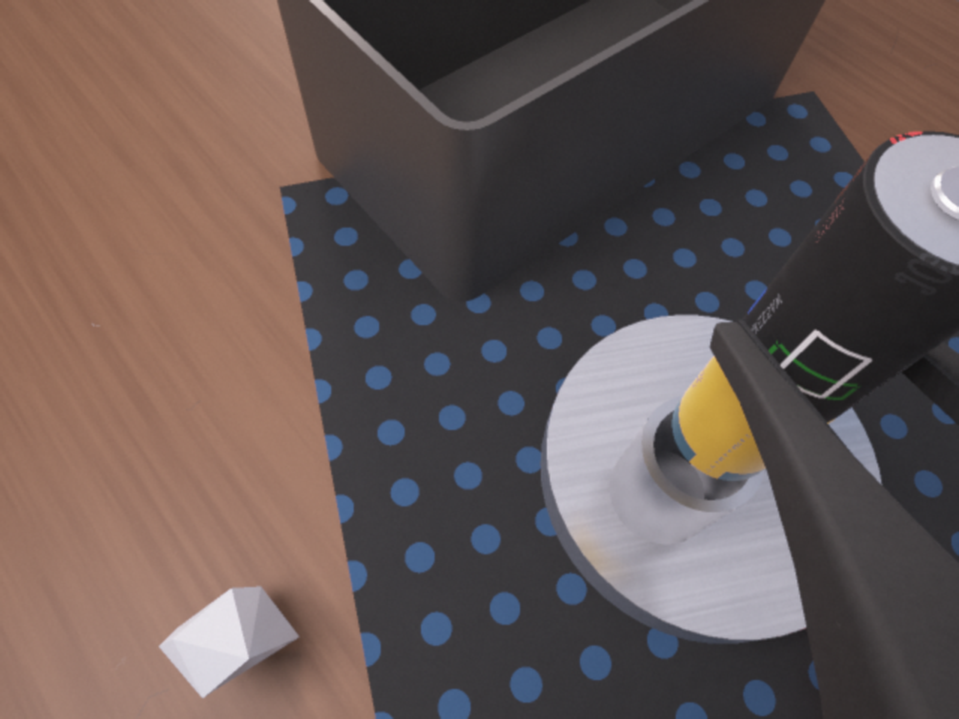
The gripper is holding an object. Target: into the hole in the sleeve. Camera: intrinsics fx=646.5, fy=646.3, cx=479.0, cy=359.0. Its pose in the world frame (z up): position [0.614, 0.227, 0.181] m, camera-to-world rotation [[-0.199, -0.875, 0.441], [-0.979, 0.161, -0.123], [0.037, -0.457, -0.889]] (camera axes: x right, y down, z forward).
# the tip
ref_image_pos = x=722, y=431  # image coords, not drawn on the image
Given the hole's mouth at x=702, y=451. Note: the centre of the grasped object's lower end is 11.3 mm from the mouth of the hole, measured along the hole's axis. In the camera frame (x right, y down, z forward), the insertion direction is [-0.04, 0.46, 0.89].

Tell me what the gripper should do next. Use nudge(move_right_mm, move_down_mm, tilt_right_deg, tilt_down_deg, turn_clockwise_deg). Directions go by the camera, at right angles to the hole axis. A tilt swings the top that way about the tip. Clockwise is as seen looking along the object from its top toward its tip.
nudge(-0.2, 0.3, 0, 0, 0)
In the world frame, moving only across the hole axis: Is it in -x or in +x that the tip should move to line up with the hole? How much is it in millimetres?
-x, 0.3 mm
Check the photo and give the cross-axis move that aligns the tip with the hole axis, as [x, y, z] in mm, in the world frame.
[-0.3, 0.3, 0.0]
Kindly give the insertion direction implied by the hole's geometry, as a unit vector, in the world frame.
[0.00, 0.00, -1.00]
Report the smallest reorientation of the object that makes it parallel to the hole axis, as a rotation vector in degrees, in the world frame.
[0, 0, 0]
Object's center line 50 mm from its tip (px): x=860, y=299
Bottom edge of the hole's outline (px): x=710, y=500
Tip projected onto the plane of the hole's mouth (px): x=703, y=449
